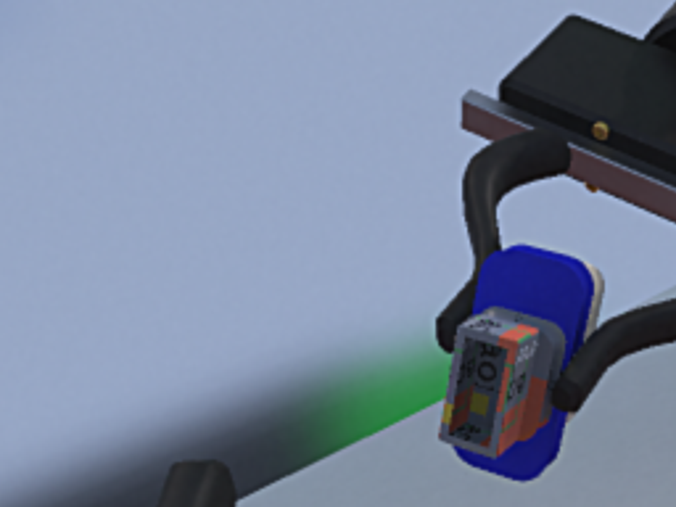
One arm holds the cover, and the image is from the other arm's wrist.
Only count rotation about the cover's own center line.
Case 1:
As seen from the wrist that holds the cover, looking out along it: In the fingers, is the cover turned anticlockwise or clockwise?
Clockwise
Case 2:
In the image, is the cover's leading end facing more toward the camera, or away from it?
Toward
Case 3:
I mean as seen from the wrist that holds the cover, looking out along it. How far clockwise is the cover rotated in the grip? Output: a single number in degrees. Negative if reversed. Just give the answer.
9
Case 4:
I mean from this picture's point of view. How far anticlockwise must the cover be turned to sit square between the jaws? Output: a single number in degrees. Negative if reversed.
-9
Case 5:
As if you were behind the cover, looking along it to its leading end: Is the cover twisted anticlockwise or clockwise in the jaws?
Clockwise
